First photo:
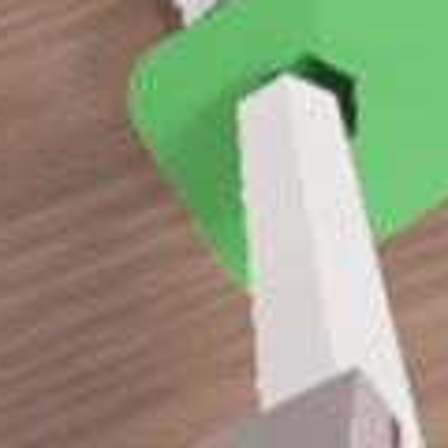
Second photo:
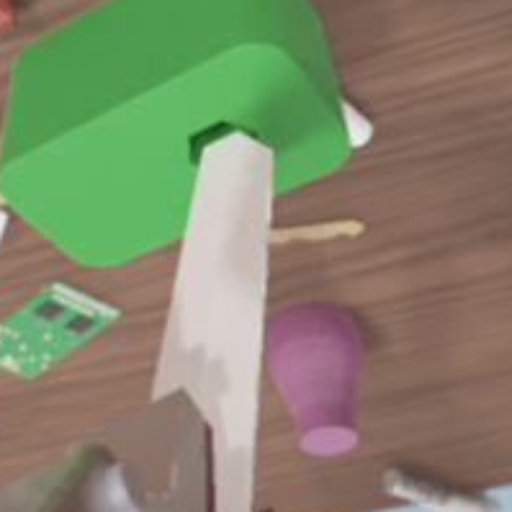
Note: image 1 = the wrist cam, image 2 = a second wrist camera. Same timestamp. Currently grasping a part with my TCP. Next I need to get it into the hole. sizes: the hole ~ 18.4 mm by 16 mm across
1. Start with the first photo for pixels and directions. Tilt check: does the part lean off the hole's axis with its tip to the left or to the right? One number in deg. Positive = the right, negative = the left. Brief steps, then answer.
Tip at [287, 125]
50 mm back along its center line: [317, 309]
If it were straight, that would be at [245, 201]
The difference has a component of 69.5 px to the right
At about 8.21 px/mm, that's 69.5 / 8.21 = 8.5 mm
Its rear end leans asin(8.5 / 50) = 10° that way, so its tip points to the left
Answer: -10

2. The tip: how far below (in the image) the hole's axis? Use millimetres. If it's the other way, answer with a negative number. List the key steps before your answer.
Tip at [287, 125], hole at [309, 107]
Gap along the axis ≈ 7.4 mm
Pushed straight in, it lands at [292, 117]
Its miss has a component of 10.4 px toward the bottom of the picture
Scale that way ≈ 6.08 px/mm
Offset = 10.4 / 6.08 = 1.7 mm
Answer: 1.7

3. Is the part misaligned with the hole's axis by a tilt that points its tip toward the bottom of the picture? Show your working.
Tip at [287, 125]
50 mm back along its center line: [317, 309]
If it were straight, that would be at [245, 201]
The difference has a component of 113.1 px toward the bottom of the picture
At about 8.34 px/mm, that's 113.1 / 8.34 = 13.6 mm
Its rear end leans asin(13.6 / 50) = 16° that way, so its tip points toward the top of the picture
Answer: No
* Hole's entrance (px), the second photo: [222, 147]
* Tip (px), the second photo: [238, 166]
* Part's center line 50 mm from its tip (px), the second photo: [217, 317]
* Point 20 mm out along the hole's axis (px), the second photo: [230, 215]
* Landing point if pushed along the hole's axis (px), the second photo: [235, 142]

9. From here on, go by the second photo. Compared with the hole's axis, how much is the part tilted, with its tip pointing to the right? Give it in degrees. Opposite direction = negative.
8

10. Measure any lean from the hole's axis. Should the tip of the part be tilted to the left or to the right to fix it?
The tip should be tilted to the left.

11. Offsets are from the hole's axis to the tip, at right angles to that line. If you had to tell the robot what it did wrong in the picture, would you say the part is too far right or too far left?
I'd say it's too far right.

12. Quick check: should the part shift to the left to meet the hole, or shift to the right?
It should shift to the left.
